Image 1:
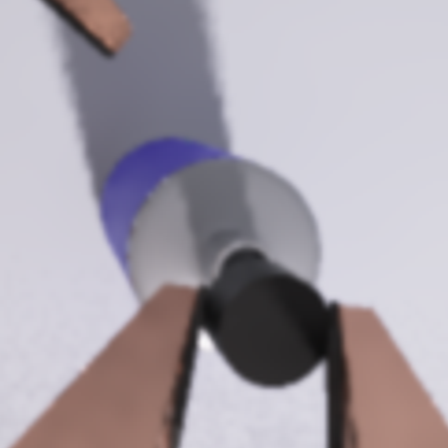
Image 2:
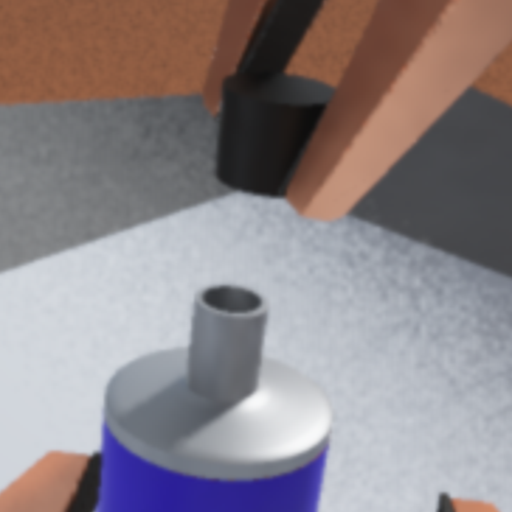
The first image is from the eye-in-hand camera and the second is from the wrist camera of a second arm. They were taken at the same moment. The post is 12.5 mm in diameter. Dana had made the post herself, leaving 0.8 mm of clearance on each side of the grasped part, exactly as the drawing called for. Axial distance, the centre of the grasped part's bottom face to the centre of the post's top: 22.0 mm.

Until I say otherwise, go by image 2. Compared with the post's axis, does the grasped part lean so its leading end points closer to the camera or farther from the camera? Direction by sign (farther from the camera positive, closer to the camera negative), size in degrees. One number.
-1
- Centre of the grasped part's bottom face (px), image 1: (254, 312)
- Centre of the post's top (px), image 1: (246, 273)
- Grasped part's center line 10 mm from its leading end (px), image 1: (269, 325)
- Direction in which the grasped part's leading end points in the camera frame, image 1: [-0.23, -0.10, 0.97]
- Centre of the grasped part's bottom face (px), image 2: (270, 179)
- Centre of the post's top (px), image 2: (231, 299)
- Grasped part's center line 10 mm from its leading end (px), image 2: (277, 117)
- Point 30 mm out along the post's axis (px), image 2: (252, 125)
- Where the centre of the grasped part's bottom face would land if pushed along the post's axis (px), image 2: (254, 304)
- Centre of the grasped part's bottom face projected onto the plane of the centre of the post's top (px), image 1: (229, 287)
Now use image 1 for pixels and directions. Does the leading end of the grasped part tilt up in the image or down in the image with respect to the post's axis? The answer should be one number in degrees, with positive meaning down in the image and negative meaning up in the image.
0
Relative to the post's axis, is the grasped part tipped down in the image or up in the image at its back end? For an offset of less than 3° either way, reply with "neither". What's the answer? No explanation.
neither
